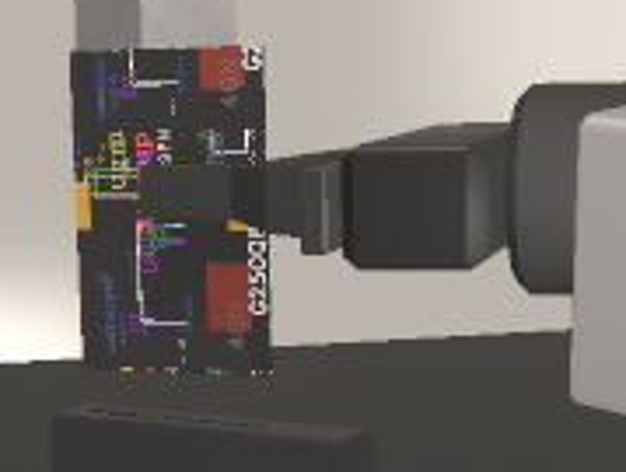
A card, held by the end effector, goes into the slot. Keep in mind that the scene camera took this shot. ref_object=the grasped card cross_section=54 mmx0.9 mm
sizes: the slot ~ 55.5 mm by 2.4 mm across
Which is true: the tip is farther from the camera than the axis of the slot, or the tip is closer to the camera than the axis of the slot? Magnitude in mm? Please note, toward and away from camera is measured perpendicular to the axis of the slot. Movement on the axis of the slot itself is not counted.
Unclear from this view: probably between 13.0 mm closer and 7.0 mm farther. A closer look or another angle would help.
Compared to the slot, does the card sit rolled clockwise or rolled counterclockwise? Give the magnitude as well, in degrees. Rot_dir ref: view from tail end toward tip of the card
10 degrees counterclockwise
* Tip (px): [175, 372]
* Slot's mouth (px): [176, 418]
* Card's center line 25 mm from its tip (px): [172, 280]
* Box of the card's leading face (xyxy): [87, 368, 267, 376]
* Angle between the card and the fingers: 90 degrees
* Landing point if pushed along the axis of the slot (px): [176, 418]
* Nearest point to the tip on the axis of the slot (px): [175, 372]
